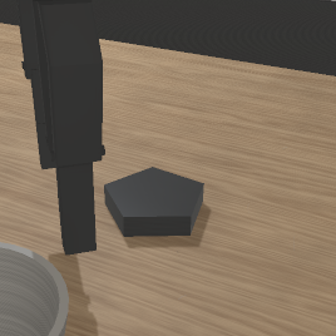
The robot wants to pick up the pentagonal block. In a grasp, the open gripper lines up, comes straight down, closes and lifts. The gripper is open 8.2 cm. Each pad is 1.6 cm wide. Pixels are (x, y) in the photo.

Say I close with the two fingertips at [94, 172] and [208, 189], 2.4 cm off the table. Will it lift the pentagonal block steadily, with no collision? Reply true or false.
false
